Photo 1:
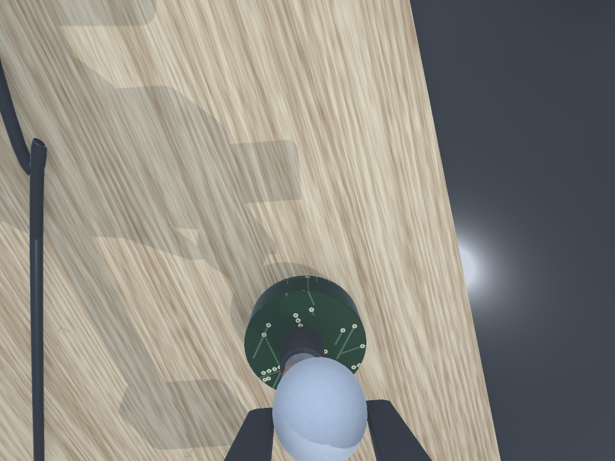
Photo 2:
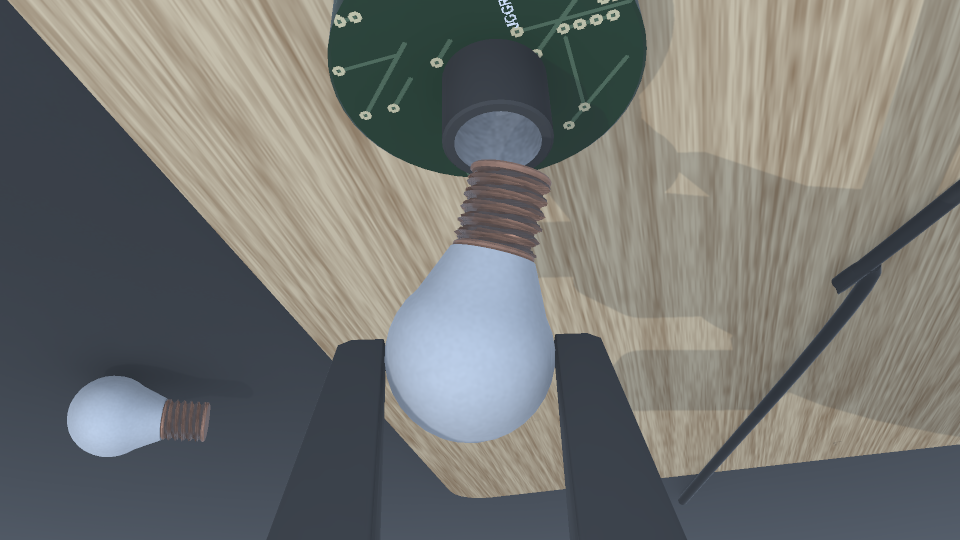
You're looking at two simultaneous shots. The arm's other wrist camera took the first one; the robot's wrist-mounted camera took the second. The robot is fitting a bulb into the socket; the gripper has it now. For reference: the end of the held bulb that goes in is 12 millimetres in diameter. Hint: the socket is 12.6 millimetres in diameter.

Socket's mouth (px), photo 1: x=302, y=368
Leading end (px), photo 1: x=298, y=380
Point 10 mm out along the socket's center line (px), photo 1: x=303, y=391
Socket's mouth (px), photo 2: x=498, y=143
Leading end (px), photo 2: x=511, y=172
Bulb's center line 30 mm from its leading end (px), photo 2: x=463, y=384
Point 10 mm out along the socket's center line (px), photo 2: x=501, y=197
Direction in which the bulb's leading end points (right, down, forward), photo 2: [0.22, -0.97, 0.12]
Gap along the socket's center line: 5.5 mm
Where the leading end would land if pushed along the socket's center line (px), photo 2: x=509, y=143
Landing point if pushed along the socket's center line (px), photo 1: x=298, y=368

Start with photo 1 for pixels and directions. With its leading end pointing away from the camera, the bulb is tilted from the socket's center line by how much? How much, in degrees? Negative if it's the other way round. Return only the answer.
29

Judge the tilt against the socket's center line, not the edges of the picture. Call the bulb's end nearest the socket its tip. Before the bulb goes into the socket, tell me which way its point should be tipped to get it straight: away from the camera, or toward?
Toward

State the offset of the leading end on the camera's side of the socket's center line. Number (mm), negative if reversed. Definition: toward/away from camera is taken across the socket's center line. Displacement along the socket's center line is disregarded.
-0.1

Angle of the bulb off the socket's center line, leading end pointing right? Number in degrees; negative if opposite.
-12

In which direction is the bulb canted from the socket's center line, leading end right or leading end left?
Left

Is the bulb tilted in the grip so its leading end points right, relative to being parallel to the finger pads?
No
